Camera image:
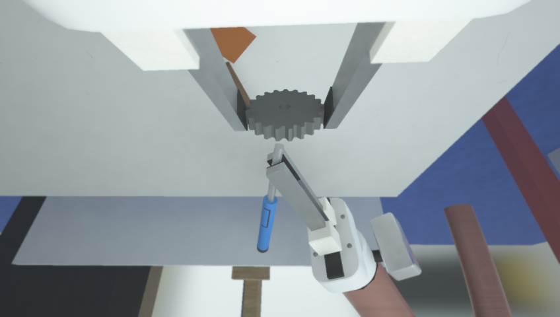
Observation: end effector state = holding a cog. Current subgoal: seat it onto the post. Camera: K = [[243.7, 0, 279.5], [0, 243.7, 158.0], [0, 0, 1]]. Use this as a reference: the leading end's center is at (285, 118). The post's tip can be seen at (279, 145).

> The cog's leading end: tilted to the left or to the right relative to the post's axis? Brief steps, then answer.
Leading end at (285, 118)
10 mm back along its center line: (284, 104)
If it were straight, that would be at (287, 104)
The difference has a component of 2.6 px to the left
At about 1.59 px/mm, that's 2.6 / 1.59 = 1.6 mm
Its tail end leans asin(1.6 / 10) = 9° that way, so its leading end points to the right
Final answer: right
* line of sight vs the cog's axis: 58°
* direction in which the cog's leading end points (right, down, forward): [0.03, 0.75, 0.66]
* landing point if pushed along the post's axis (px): (280, 147)
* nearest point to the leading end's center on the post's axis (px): (284, 116)
